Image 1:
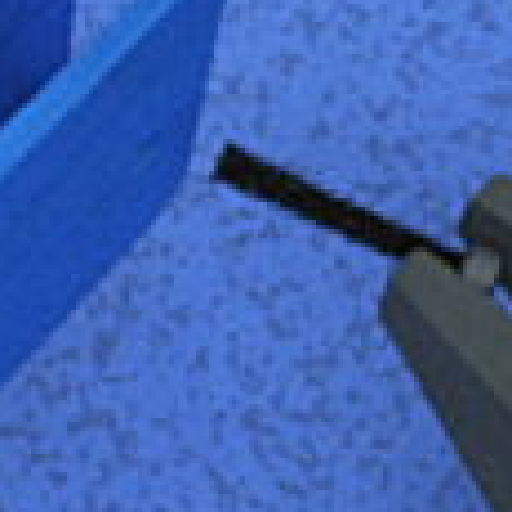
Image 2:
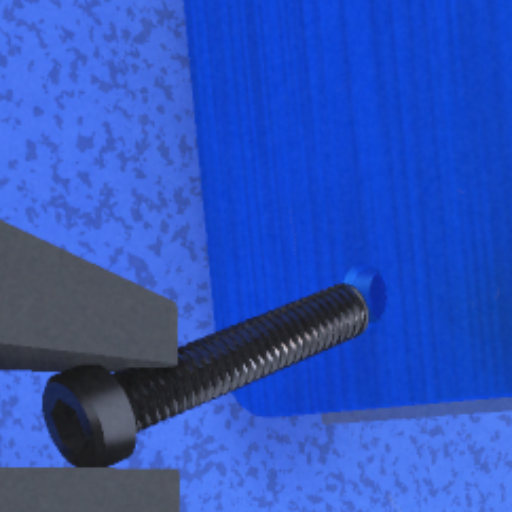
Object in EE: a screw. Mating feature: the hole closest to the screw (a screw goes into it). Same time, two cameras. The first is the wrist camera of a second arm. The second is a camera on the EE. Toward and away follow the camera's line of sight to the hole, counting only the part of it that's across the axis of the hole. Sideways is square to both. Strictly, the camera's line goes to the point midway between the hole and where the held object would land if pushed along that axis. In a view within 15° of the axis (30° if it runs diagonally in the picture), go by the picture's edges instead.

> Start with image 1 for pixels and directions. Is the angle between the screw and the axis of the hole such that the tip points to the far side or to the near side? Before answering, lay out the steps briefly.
If it were straight, the screw would be seen about 78° from end-on
It's seen about 85° from end-on
Its rear end leans 85 - 78 = 7° to the far side, so its tip points to the near side
=> Near side
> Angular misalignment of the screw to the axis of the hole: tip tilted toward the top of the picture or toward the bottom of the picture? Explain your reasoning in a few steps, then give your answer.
Tip at (218, 159)
30 mm back along its center line: (452, 267)
If it were straight, that would be at (419, 322)
The difference has a component of 63.9 px toward the top of the picture
At about 8.63 px/mm, that's 63.9 / 8.63 = 7.4 mm
Its rear end leans asin(7.4 / 30) = 14° that way, so its tip points toward the bottom of the picture
=> Down
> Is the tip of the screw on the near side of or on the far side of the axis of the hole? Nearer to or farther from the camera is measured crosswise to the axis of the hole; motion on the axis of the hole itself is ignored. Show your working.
Image 1: tip at (218, 159), hole at (143, 154)
Image 2: tip at (350, 309), hole at (363, 296)
Let g be the gap along the axis, d the offset away from image 1's camera, and s the offset downward in image 1
s ≈ -5.2 mm
In image 1 it looks 7.4 mm out along the axis: 0.97 g + 0.23 d = 7.4
In image 2 it looks 1.3 mm across the axis (down is positive): 0.5 d - 0.86 s = 1.3
Solving: g = 9.1 mm, d = -6.3 mm
=> Near side
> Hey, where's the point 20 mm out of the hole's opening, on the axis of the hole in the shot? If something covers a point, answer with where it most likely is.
(270, 257)
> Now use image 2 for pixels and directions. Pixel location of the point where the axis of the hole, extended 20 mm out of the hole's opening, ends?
(220, 299)
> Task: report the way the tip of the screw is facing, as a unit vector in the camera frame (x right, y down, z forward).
[0.71, -0.36, 0.60]
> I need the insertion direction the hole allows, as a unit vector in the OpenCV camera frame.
[0.77, -0.10, 0.64]
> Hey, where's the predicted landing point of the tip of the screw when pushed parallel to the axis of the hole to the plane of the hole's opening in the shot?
(413, 307)
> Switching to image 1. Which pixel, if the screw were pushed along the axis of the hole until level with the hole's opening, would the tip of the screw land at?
(160, 112)
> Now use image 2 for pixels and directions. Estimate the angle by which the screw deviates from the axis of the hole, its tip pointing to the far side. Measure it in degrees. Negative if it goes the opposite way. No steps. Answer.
2
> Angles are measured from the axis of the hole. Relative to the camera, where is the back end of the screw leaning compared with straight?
Toward the camera
